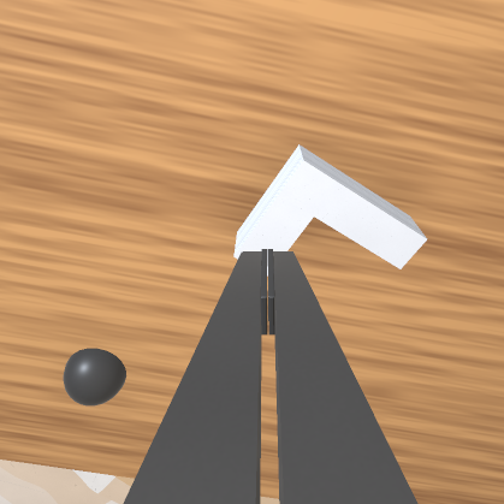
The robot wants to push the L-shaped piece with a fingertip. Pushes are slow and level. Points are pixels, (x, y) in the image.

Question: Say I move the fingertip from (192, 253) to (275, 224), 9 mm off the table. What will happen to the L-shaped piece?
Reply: It slides along with almost no turn.
